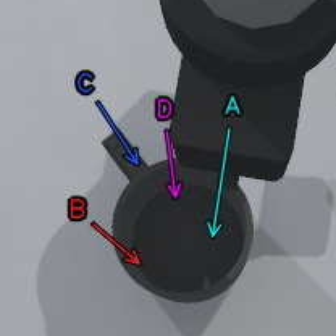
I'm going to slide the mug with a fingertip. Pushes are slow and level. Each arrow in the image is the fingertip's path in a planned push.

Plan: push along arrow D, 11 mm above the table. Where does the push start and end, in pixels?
From [166, 130] to [175, 196]

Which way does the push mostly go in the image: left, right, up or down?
down

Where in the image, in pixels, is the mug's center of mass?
[179, 226]

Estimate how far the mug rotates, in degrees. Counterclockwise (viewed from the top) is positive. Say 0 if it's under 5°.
0
